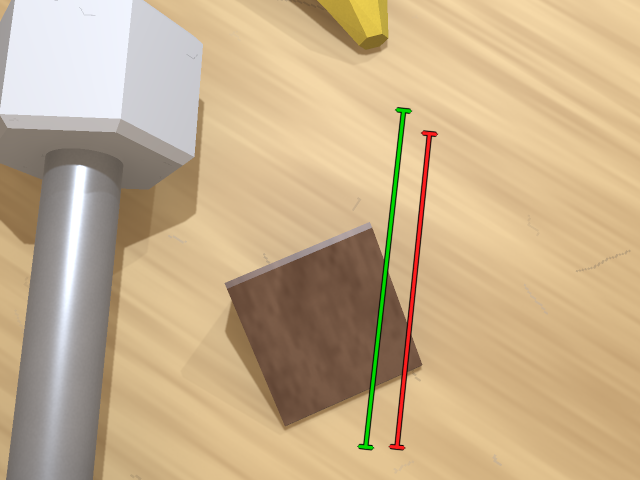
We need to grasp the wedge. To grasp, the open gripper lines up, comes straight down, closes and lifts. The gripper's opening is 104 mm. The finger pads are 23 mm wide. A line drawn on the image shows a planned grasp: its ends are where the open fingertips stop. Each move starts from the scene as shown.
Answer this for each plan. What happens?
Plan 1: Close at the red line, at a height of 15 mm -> It slips out of the fingers as they lift.
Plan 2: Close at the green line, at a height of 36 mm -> The fingers miss it, and close on air.
